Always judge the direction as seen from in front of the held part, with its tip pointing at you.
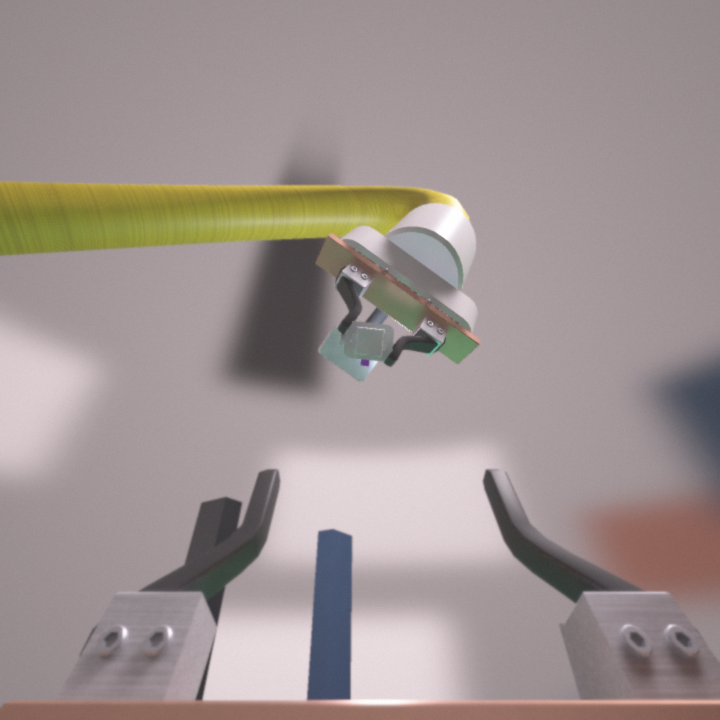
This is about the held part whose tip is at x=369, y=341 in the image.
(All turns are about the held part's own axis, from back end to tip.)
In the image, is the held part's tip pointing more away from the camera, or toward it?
Toward

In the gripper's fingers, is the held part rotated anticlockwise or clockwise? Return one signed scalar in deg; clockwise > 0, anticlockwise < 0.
-29

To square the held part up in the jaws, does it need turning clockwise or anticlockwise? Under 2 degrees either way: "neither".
Clockwise
